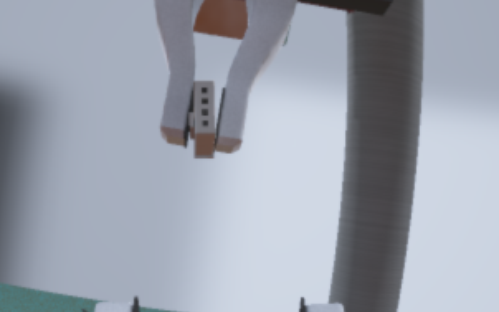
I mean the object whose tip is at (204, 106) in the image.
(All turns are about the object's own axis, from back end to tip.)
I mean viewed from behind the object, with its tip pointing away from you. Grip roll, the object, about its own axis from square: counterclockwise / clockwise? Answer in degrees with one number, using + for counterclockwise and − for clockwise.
-10.8
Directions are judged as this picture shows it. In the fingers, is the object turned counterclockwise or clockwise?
counterclockwise
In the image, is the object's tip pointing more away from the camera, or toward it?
toward
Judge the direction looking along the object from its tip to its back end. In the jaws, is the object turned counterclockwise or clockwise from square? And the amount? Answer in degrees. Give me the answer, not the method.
counterclockwise, 10.8°
